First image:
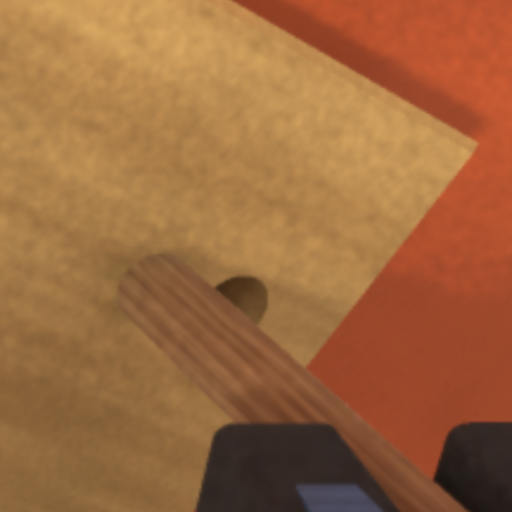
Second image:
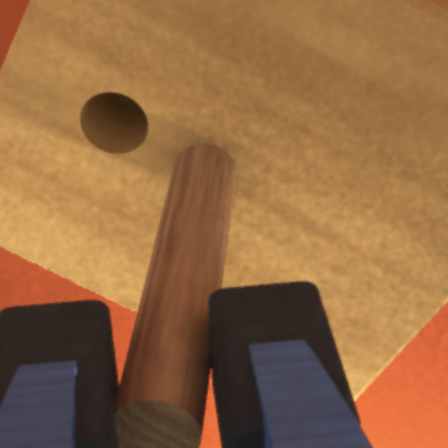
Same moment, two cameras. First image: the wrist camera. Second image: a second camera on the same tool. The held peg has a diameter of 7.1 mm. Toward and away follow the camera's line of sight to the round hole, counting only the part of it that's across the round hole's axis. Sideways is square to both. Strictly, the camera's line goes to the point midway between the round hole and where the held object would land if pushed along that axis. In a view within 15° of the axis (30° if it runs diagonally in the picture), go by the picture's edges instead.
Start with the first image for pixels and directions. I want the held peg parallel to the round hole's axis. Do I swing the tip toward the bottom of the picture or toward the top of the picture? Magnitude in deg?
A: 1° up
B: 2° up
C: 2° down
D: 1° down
C

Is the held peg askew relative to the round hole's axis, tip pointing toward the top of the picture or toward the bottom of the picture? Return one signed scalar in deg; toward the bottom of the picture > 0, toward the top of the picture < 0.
-2

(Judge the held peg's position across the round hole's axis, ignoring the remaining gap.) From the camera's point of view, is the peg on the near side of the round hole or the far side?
The near side.

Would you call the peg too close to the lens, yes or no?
Yes

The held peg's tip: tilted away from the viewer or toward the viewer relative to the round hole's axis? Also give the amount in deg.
Away, 1°

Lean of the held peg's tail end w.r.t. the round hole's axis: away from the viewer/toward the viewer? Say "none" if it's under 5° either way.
none

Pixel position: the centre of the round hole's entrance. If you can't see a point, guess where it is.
(231,311)

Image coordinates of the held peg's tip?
(152,286)

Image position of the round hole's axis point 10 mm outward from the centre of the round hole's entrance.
(302,370)

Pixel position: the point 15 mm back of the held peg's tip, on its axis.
(253,380)

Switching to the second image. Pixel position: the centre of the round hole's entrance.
(114,123)

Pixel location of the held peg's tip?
(205,171)

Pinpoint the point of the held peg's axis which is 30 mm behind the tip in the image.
(170,355)

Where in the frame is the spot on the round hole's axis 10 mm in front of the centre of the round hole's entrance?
(92,170)

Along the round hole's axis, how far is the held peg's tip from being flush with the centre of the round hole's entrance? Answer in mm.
1.3 mm

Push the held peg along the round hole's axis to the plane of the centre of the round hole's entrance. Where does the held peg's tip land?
(206,165)

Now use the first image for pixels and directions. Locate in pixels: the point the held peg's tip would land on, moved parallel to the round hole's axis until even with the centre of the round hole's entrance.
(144,279)

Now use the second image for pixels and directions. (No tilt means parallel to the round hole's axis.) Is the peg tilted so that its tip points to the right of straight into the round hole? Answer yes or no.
no

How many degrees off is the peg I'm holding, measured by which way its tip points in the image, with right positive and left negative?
-2°

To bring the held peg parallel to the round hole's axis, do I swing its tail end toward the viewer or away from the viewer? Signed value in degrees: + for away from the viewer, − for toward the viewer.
+1

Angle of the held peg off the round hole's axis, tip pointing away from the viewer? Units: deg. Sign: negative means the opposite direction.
+1
